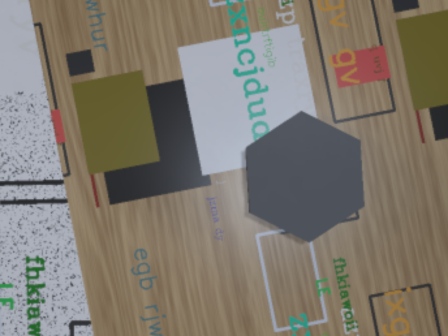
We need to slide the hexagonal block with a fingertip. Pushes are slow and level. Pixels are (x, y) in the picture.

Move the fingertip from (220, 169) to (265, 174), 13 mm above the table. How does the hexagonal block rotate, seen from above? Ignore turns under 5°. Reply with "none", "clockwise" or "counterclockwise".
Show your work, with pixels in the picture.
In the picture, it goes mostly right.
The center of mass is at (303, 177).
The push's line passes through the center of mass.
Pushing right, through the center of mass, slides it with almost no turn.
Answer: none
